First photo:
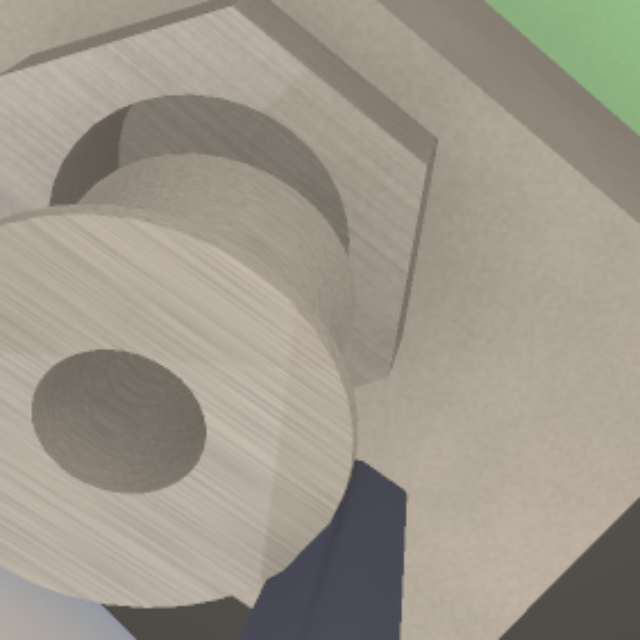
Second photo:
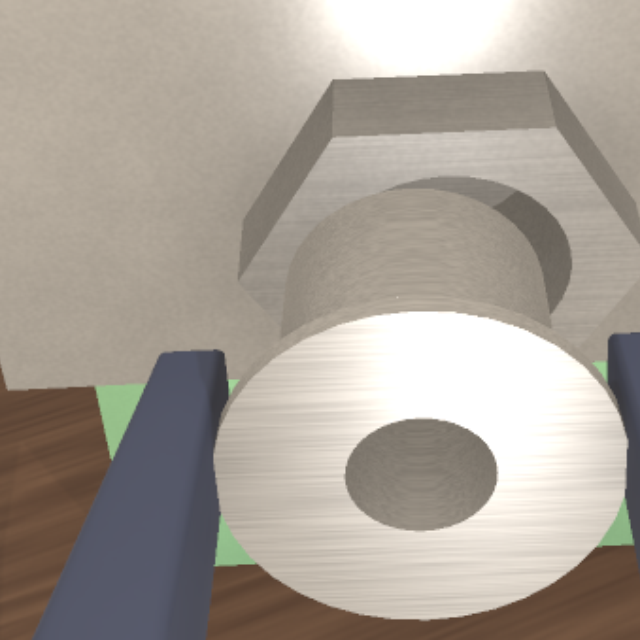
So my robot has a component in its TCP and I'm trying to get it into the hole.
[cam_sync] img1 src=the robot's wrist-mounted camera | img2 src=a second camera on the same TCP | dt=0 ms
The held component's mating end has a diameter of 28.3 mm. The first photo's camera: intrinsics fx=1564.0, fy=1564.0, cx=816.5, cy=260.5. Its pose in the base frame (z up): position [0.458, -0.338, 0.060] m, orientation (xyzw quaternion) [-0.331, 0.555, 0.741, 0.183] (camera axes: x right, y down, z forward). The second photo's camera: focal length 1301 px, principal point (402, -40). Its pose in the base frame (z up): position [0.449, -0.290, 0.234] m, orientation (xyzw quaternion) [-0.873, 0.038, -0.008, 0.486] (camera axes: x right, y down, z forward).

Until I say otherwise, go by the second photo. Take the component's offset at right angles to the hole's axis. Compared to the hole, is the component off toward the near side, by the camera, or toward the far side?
Toward the near side, 1.9 mm.
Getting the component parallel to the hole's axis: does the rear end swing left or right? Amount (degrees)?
1° right
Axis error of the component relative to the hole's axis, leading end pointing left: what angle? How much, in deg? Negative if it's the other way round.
-1
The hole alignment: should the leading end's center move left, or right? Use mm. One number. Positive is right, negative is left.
3.6
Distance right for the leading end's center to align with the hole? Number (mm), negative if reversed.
3.6
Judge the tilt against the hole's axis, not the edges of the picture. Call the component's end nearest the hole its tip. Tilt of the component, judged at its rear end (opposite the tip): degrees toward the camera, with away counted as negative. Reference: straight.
7°
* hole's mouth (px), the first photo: (200, 234)
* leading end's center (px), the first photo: (208, 287)
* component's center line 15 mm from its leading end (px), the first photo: (158, 363)
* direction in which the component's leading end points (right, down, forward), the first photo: [-0.05, -0.43, 0.90]
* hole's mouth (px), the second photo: (445, 272)
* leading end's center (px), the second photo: (414, 296)
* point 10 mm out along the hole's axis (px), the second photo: (452, 341)
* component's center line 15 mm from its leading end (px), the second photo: (418, 395)
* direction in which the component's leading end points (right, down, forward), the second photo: [-0.02, -0.42, 0.91]
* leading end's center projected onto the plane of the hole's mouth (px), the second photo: (412, 263)
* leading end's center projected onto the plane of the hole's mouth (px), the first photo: (220, 270)
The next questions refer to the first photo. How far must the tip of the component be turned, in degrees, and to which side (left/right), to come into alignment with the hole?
4 degrees, left
